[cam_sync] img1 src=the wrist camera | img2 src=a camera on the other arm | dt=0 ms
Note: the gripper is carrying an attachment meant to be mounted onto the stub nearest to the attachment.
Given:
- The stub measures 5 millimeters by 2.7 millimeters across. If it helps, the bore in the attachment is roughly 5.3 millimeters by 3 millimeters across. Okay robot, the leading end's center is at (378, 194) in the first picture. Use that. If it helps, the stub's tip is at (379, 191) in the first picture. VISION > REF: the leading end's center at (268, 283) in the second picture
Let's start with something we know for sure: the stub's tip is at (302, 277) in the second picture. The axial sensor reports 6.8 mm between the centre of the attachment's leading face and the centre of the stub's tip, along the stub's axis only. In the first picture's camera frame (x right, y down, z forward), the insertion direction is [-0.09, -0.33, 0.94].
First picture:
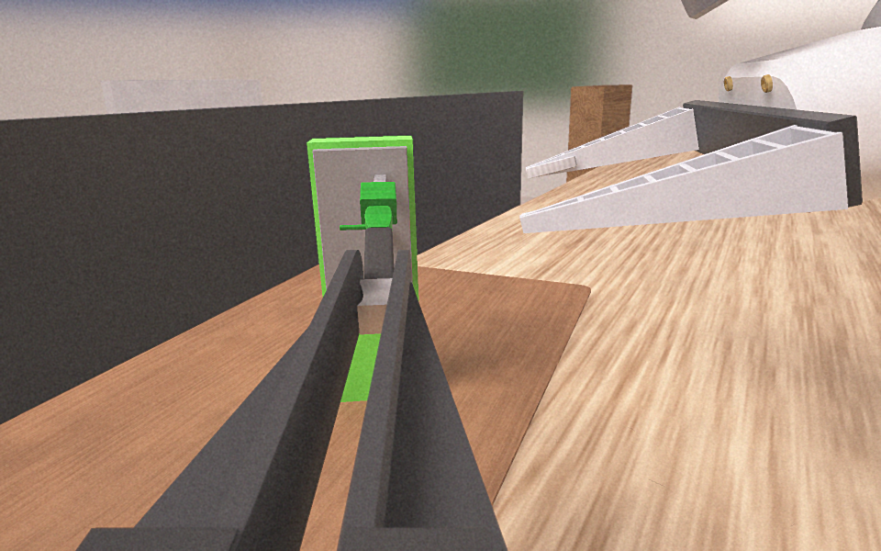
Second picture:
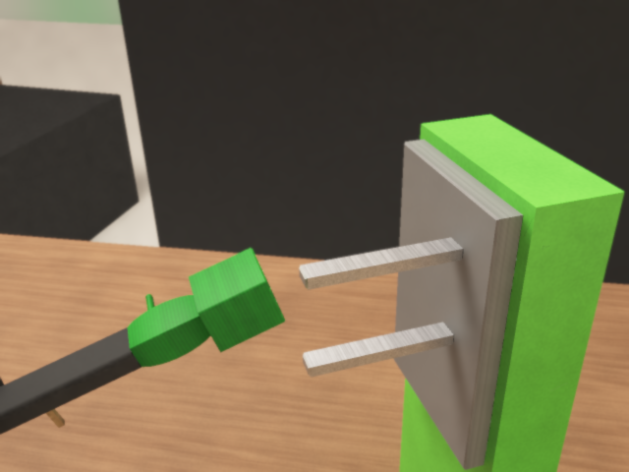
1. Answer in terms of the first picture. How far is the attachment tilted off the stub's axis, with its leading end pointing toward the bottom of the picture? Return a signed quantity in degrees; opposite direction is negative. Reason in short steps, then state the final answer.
Leading end at (378, 194)
50 mm back along its center line: (379, 271)
If it were straight, that would be at (375, 225)
The difference has a component of 47.7 px toward the bottom of the picture
At about 3.18 px/mm, that's 47.7 / 3.18 = 15.0 mm
Its back end leans asin(15.0 / 50) = 17° that way, so its leading end points toward the top of the picture
So: -17

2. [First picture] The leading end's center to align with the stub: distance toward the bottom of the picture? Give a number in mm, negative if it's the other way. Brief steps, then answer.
Leading end at (378, 194), stub at (379, 191)
Gap along the axis ≈ 6.8 mm
Pushed straight on, it lands at (379, 191)
Its miss has a component of 0.3 px toward the top of the picture
Scale that way ≈ 2.53 px/mm
Offset = 0.3 / 2.53 = 0.1 mm
So: 0.1

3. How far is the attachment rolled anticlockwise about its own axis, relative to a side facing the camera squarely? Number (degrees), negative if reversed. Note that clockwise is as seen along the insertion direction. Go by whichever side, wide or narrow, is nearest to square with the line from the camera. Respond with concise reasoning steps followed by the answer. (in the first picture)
Across its leading end, its midline runs from (361, 194) to (395, 193)
Square to the camera, that would run from (361, 194) to (395, 194)
So it's rolled about 2° anticlockwise
So: 2

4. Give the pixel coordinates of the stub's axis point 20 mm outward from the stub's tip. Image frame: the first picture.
(377, 201)

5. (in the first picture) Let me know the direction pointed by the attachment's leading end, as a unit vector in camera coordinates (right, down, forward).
[-0.09, -0.59, 0.80]

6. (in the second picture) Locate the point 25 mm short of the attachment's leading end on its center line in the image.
(149, 339)

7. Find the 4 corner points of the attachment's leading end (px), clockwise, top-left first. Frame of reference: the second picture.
(251, 245), (269, 285), (286, 322), (267, 281)

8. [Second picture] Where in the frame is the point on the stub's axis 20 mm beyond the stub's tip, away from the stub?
(200, 297)

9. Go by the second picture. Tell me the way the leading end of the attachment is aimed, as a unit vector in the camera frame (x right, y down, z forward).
[0.90, -0.42, 0.09]

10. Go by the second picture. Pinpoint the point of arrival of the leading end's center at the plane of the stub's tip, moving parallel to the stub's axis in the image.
(302, 277)

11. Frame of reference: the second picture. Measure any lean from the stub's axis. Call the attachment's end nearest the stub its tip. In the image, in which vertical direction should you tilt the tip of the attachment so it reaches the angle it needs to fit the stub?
Down

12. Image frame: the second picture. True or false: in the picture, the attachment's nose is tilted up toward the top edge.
True
